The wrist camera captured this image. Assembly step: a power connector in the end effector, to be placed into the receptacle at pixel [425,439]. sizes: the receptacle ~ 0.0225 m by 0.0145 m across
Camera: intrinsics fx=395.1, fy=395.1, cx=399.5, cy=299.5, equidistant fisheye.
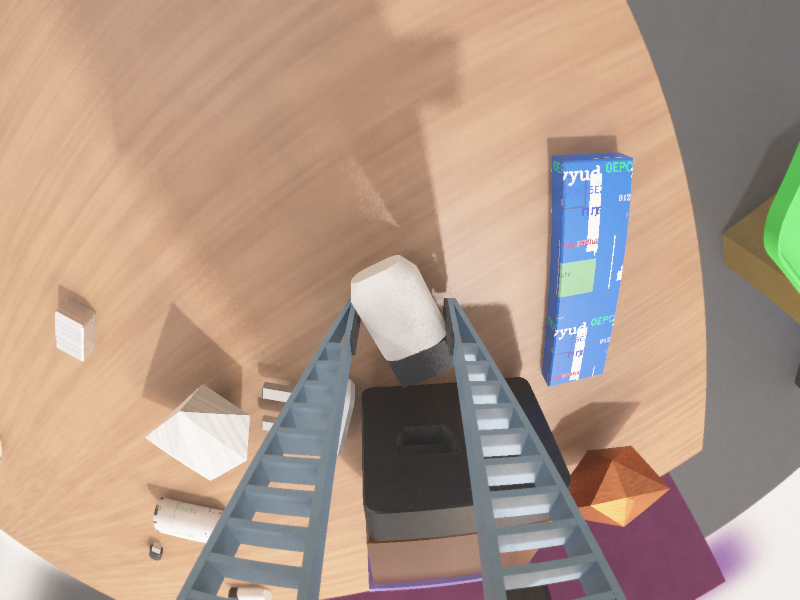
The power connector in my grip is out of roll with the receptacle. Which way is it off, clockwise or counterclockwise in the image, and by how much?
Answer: Clockwise, by 4.7°.
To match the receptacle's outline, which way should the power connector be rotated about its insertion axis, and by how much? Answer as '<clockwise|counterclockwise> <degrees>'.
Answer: counterclockwise 4.7
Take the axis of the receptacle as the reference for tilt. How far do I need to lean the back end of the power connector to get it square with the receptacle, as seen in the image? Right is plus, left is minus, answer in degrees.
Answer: 27.1°
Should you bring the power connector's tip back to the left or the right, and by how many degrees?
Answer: The left, 27.1°
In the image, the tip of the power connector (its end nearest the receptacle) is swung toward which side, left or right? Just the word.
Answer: right
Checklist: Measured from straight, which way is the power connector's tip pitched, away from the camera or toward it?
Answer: The tip is pitched 5.5° toward the camera.
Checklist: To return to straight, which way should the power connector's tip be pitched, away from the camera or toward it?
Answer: The tip should be pitched 5.5° away from the camera.
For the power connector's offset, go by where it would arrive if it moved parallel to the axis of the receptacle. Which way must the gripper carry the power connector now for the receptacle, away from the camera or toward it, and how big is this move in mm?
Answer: Toward the camera, 17.4 mm.
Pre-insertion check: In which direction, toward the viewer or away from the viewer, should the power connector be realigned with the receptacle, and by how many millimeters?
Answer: Toward the viewer, 17.4 mm
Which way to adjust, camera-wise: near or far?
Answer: Near.
